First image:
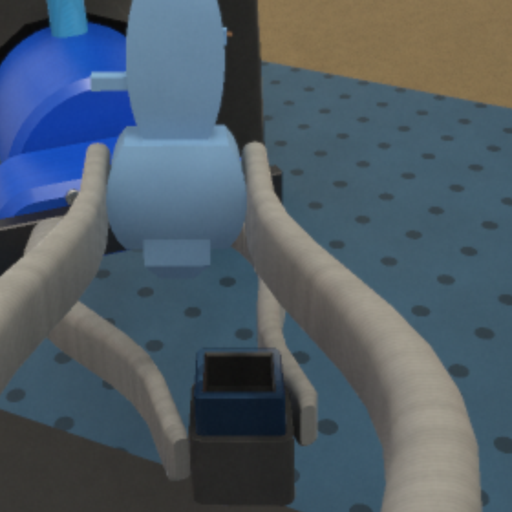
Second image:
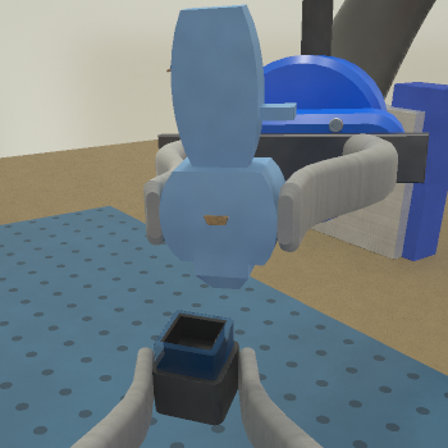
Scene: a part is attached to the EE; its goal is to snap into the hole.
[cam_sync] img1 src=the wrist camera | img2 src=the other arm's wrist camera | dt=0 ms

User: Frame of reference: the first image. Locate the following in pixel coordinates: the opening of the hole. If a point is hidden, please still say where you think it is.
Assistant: (238, 371)

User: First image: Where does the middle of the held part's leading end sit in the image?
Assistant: (177, 270)

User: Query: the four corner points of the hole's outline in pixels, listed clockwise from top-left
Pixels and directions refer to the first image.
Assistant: (207, 353), (270, 353), (273, 390), (205, 390)

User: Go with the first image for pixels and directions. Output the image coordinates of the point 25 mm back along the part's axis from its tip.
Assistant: (176, 157)

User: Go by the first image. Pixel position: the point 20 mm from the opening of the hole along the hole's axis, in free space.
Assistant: (235, 282)

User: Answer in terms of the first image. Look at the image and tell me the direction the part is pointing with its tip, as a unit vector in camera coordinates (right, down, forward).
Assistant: [0.02, 0.95, 0.31]

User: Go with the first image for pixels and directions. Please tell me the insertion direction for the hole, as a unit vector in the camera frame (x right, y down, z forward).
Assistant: [0.06, 0.96, 0.26]

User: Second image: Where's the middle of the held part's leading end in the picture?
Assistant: (229, 282)

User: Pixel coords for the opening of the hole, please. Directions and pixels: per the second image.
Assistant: (194, 330)

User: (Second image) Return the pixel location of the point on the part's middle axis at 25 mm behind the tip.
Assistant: (223, 184)

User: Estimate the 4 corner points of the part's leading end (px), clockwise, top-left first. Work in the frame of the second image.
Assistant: (219, 274), (245, 276), (239, 289), (211, 287)

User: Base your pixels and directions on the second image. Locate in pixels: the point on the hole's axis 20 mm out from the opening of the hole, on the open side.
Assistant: (190, 267)

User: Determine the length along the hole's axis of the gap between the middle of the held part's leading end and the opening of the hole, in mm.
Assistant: 20.4

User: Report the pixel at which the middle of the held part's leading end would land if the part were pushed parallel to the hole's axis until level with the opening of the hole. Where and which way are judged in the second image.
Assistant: (230, 348)

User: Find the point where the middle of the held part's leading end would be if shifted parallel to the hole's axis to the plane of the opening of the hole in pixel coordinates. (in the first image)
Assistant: (181, 358)

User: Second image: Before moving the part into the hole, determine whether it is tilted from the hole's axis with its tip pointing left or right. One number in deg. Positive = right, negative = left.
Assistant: 1.6

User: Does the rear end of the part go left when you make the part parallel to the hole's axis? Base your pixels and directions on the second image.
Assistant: No

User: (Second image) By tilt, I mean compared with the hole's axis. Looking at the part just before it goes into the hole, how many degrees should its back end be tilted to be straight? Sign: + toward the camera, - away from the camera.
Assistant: +3.4°

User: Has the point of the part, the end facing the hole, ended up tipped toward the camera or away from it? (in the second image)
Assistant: Toward the camera

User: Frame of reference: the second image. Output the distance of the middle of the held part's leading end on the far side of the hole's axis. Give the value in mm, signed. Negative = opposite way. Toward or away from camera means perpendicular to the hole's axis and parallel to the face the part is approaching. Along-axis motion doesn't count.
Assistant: -8.6

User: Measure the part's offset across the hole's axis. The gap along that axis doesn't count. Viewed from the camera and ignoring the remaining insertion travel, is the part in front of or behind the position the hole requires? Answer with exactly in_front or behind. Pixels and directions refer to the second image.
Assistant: in_front

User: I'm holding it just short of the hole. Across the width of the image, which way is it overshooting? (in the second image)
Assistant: To the right.

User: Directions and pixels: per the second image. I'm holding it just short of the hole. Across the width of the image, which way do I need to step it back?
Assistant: To the left.
